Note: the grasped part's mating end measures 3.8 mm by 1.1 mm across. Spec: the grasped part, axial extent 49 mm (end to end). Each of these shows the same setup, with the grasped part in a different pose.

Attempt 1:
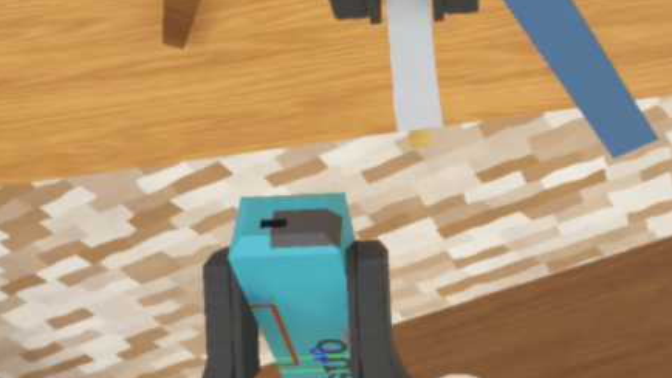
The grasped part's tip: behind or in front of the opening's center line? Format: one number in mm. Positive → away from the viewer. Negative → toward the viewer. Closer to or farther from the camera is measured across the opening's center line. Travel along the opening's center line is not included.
8.0
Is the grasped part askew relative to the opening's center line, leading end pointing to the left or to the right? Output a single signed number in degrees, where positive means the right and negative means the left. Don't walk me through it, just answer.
0.0
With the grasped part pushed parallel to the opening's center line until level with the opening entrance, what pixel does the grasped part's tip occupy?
(421, 153)
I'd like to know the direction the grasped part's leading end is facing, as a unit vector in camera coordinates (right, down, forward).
[0.05, 0.68, 0.73]

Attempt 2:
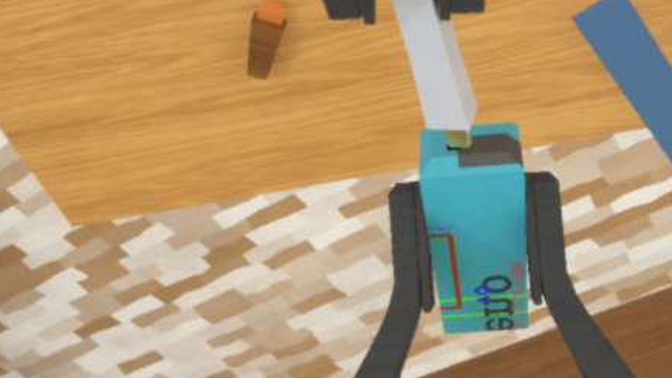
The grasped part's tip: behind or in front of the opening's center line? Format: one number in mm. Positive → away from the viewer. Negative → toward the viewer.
-1.5
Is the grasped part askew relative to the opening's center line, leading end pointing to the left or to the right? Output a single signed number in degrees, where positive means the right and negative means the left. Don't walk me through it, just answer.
7.0
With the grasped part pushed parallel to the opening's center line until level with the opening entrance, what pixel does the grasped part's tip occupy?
(461, 152)
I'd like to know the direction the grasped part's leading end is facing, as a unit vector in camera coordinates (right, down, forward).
[0.21, 0.69, 0.70]

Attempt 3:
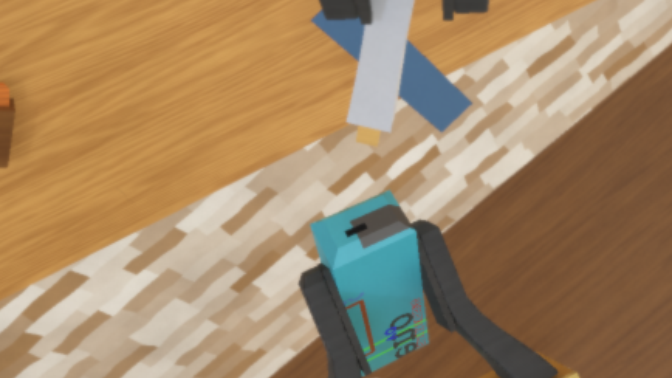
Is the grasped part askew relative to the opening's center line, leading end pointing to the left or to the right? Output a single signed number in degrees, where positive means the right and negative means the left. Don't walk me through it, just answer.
-12.9
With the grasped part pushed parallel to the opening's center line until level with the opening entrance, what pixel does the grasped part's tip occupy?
(382, 229)
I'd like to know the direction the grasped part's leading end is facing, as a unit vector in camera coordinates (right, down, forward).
[-0.19, 0.66, 0.72]

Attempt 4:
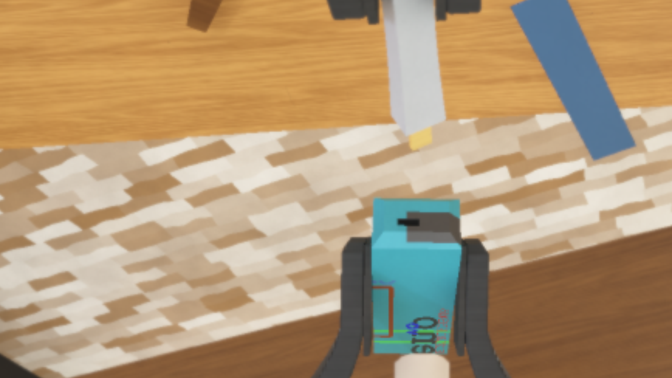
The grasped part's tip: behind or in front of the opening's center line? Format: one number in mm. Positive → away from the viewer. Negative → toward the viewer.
-2.1
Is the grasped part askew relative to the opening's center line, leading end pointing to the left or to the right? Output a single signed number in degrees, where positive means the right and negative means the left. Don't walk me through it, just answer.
5.7
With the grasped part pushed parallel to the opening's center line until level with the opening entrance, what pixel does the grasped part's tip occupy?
(416, 231)
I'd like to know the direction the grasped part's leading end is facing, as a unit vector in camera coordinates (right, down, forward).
[0.05, 0.68, 0.73]

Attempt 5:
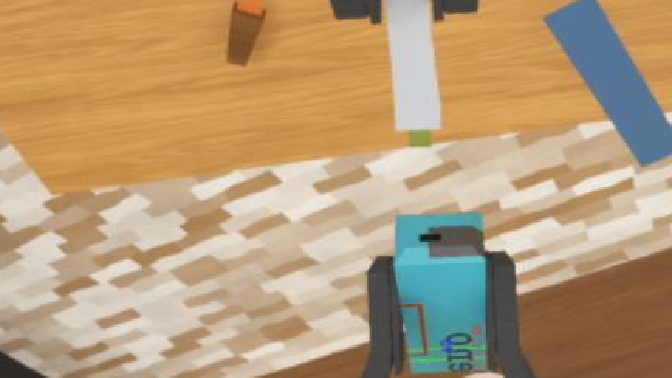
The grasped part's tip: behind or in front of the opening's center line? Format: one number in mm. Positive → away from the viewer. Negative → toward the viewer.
0.0
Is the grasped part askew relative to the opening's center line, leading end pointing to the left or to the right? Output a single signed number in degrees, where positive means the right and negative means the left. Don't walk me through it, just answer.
0.0
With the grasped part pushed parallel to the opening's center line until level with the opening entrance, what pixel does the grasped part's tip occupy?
(430, 237)
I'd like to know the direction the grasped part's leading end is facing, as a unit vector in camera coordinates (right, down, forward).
[0.05, 0.68, 0.73]

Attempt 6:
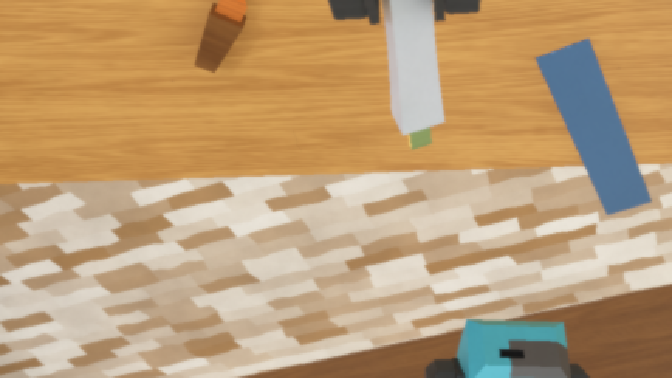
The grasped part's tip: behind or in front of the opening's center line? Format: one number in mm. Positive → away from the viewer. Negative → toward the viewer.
21.4
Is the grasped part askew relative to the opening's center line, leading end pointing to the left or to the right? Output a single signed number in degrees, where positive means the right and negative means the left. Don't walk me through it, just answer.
8.4
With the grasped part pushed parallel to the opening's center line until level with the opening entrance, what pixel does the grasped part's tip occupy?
(410, 226)
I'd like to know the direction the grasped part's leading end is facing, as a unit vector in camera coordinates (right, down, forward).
[0.05, 0.68, 0.73]

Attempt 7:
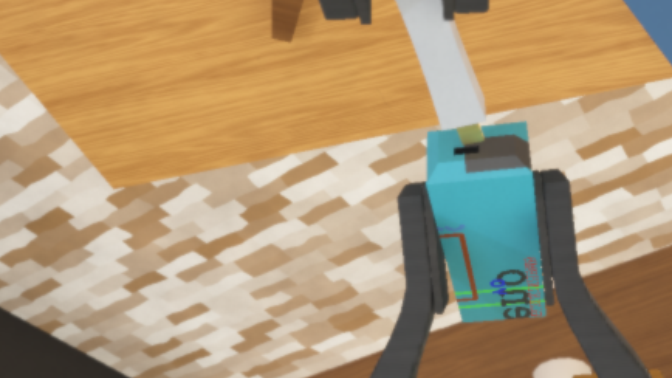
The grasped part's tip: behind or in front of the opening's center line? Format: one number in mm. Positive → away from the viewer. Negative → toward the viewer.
1.0
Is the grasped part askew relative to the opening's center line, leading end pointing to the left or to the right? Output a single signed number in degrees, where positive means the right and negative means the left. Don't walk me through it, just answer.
6.9
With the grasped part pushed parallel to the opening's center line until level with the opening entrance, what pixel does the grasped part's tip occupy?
(473, 144)
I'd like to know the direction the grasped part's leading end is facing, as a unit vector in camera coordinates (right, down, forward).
[0.27, 0.66, 0.70]

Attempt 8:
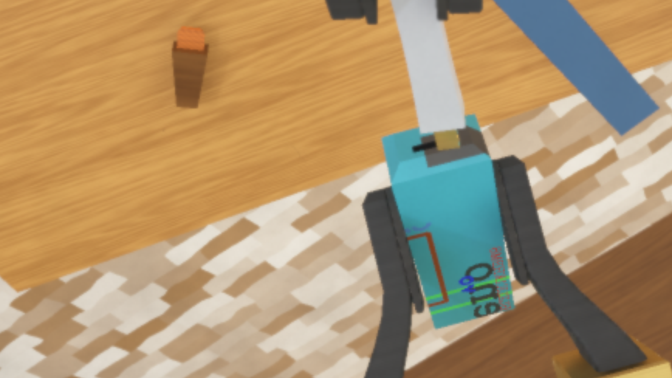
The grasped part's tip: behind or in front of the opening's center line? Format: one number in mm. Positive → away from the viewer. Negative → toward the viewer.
-3.7
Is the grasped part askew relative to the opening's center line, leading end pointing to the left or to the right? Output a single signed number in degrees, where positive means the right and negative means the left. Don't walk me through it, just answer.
0.6
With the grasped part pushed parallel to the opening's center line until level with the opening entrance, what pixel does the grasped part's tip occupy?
(450, 155)
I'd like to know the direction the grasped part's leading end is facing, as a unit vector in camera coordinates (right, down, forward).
[0.16, 0.69, 0.70]
